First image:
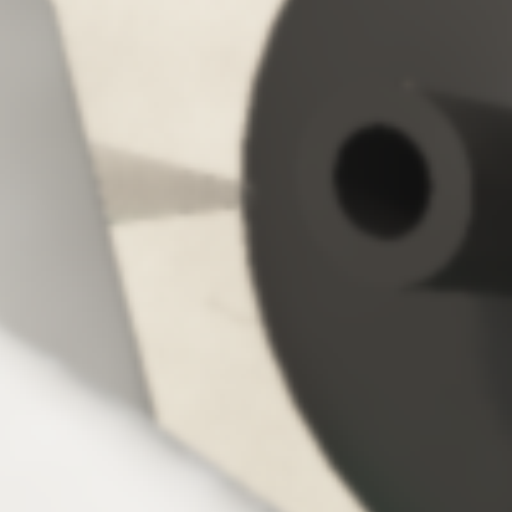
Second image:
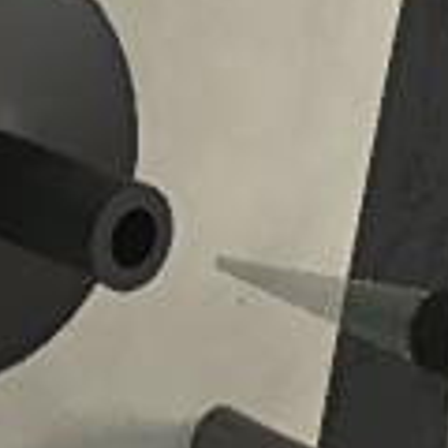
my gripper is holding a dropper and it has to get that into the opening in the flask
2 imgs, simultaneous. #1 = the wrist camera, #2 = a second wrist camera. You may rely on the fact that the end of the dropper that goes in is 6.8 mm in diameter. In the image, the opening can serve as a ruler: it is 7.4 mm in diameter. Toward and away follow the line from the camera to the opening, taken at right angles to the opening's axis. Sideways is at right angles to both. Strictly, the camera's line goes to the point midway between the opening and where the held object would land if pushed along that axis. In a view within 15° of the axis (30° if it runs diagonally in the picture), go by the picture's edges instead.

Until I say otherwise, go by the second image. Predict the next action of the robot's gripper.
Move the dropper 1 mm down in the image and 2 mm away from the camera. Then slide it straight in.
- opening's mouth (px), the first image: (381, 181)
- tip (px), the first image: (246, 195)
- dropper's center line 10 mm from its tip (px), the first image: (154, 188)
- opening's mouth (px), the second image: (134, 238)
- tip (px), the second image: (219, 262)
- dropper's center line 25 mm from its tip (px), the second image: (413, 323)
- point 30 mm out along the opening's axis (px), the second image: (341, 314)
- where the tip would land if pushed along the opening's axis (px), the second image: (123, 225)
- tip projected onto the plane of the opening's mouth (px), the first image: (361, 210)
